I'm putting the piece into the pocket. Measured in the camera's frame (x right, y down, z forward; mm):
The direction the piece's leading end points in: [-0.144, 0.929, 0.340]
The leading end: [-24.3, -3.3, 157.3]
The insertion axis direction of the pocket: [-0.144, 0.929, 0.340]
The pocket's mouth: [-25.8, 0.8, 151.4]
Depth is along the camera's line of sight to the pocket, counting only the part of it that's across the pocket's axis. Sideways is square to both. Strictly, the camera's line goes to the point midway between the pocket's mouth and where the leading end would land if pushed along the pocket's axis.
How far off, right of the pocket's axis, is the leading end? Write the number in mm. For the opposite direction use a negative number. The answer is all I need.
2.1

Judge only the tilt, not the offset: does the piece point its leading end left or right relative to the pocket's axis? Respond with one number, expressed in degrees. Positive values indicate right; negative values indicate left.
0

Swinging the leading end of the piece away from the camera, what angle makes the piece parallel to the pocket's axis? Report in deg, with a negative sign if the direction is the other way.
0

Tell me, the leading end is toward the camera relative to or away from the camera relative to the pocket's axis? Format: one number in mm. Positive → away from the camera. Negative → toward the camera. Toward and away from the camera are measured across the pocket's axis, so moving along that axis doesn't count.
6.7
